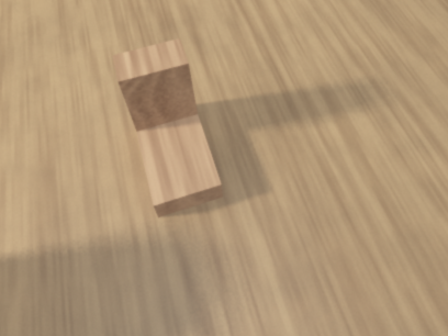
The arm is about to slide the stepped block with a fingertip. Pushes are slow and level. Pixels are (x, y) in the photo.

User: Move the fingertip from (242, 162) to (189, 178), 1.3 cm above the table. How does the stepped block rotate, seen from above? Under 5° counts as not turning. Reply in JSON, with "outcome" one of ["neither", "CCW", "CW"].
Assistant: {"outcome": "CW"}
